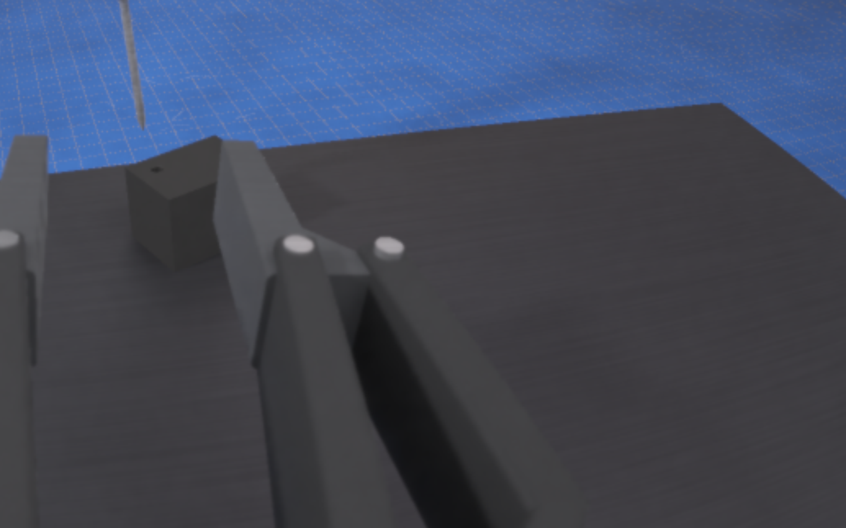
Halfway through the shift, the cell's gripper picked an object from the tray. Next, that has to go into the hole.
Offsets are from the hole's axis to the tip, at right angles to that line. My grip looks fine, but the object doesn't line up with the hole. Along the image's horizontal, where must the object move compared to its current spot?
To the right of it.
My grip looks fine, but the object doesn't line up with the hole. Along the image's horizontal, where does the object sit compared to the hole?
To the left of it.
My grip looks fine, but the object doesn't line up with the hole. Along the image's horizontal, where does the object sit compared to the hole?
To the left of it.
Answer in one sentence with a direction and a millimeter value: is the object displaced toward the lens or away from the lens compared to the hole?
It is displaced 11.4 mm away from the lens.
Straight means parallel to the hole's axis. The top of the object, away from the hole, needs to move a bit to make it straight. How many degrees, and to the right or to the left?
2° to the right
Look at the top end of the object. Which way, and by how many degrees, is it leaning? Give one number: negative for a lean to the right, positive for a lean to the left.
+2°
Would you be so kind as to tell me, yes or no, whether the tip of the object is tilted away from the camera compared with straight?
Yes
